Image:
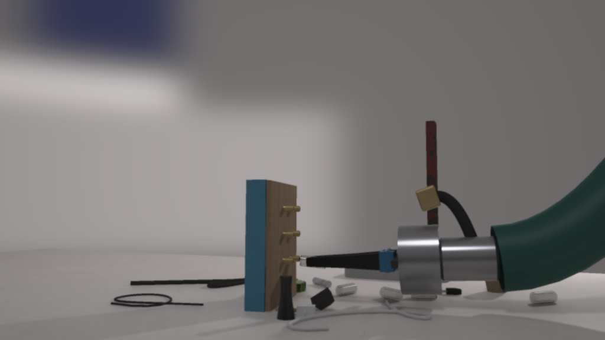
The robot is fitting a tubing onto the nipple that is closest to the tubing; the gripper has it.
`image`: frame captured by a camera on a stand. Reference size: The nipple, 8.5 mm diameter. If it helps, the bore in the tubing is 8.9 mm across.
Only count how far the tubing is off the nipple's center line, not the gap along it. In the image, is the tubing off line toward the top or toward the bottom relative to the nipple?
Toward the bottom

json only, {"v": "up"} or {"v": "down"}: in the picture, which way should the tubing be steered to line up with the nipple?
{"v": "up"}
